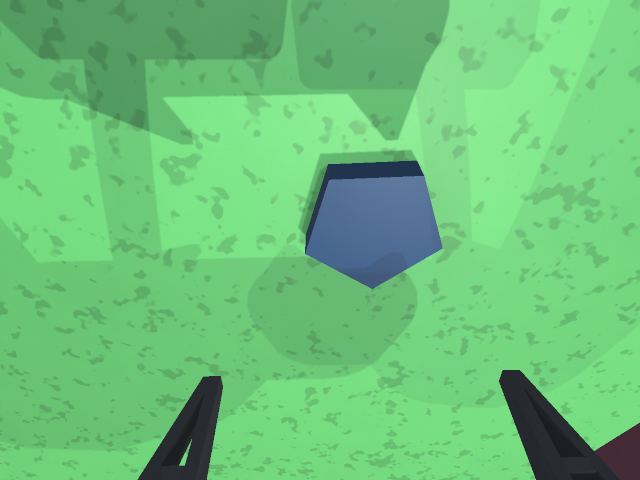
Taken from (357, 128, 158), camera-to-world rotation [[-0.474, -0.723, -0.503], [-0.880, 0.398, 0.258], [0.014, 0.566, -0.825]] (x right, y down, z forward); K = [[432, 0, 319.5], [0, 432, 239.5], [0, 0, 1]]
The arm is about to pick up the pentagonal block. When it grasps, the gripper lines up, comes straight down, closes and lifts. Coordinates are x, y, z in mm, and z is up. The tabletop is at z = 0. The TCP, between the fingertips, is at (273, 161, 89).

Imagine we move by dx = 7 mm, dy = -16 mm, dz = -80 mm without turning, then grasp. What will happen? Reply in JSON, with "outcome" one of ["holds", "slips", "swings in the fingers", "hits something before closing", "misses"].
{"outcome": "holds"}

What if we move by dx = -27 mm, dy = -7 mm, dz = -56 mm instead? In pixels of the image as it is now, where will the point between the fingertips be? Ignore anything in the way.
(395, 291)

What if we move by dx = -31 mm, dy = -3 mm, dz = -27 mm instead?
(401, 359)

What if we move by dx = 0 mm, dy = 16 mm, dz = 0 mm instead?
(304, 397)

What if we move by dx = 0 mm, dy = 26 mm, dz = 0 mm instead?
(273, 409)

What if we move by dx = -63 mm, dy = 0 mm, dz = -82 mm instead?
(401, 310)

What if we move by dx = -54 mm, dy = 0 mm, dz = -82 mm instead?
(393, 297)

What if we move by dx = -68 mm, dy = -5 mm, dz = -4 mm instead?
(459, 479)
